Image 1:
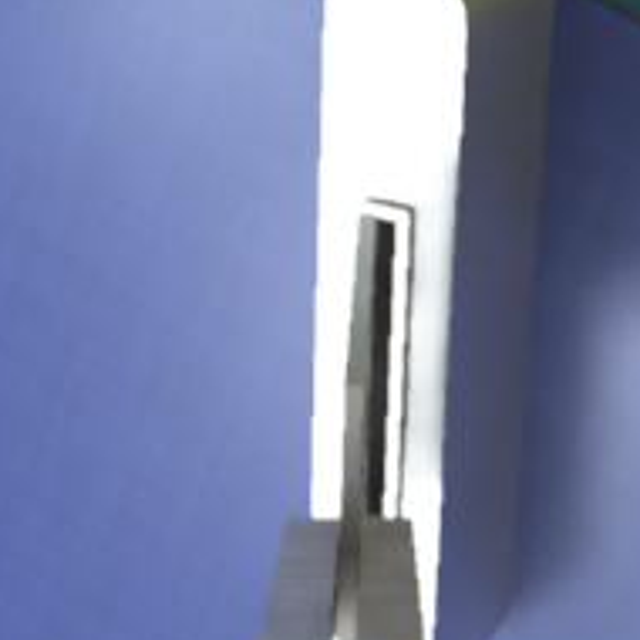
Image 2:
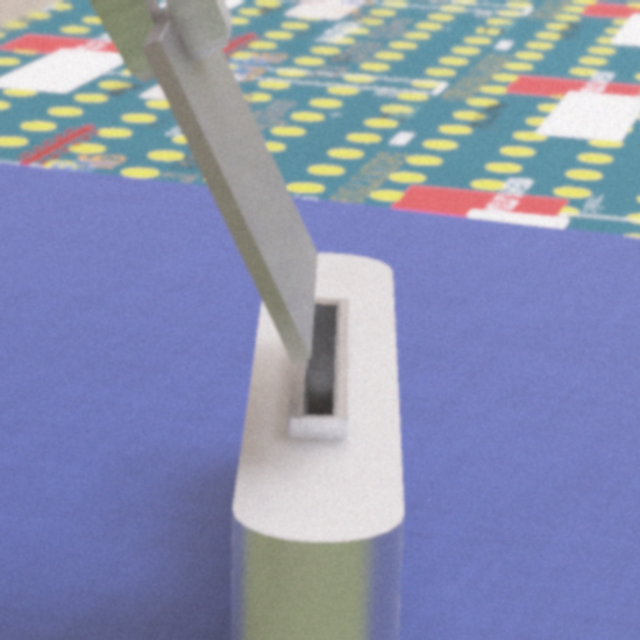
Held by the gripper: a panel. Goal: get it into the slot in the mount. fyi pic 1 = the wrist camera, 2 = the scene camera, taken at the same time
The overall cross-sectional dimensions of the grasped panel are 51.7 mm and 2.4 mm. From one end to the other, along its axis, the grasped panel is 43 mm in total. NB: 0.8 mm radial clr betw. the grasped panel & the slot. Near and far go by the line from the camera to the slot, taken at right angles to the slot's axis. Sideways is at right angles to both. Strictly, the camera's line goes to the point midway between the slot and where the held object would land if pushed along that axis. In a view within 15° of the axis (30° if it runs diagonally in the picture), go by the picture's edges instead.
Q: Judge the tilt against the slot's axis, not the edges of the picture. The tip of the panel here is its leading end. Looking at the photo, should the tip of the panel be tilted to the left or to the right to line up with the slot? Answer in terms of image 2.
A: To the left.
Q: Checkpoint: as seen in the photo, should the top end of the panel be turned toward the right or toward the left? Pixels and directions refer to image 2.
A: right
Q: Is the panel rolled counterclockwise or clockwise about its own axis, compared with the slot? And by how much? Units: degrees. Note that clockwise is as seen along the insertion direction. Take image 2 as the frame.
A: 0 deg
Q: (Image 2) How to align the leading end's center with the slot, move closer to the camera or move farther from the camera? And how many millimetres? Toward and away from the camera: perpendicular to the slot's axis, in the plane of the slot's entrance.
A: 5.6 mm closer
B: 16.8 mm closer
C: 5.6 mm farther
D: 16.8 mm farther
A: C
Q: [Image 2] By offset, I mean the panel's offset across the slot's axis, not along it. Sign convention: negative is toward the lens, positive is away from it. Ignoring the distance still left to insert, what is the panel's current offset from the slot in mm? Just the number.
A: -5.6
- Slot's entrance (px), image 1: (374, 395)
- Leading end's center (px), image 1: (360, 389)
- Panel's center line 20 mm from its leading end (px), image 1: (355, 474)
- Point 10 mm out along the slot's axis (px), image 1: (339, 429)
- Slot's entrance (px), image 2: (320, 353)
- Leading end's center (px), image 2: (307, 306)
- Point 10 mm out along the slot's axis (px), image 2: (322, 283)
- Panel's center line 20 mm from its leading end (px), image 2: (244, 173)
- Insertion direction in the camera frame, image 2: [-0.05, 0.94, 0.33]
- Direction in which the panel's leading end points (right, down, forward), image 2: [0.39, 0.86, 0.32]
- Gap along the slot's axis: 8.2 mm
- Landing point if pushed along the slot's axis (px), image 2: (305, 364)
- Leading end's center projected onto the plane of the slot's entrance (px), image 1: (388, 362)
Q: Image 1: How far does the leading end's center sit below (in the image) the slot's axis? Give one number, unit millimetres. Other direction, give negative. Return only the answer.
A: -1.9
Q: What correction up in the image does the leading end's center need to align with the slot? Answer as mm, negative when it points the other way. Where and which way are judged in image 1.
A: -1.9
